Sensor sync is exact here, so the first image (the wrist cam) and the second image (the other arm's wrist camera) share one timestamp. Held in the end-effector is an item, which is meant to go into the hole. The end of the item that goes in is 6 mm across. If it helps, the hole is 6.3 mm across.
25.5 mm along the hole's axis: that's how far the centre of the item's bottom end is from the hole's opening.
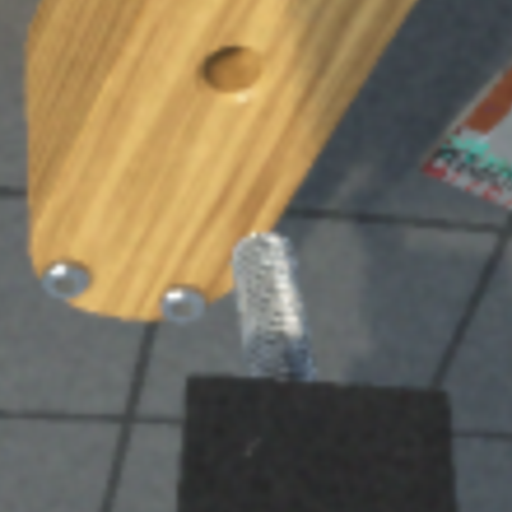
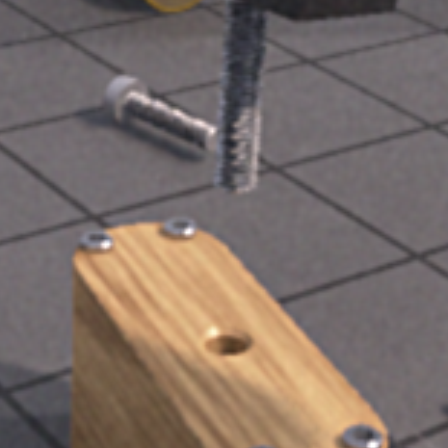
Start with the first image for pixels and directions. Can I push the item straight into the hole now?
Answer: Yes. It's lined up and straight, so guide it straight in.
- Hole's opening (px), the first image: (233, 75)
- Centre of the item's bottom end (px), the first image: (262, 253)
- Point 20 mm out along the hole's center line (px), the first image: (255, 210)
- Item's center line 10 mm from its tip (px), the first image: (275, 334)
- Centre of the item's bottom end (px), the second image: (234, 184)
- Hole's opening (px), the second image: (225, 341)
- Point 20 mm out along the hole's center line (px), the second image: (233, 219)
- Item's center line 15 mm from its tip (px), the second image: (241, 83)
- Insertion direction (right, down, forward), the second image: [-0.05, 0.88, 0.47]
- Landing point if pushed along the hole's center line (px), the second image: (225, 340)
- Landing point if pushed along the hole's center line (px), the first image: (233, 76)
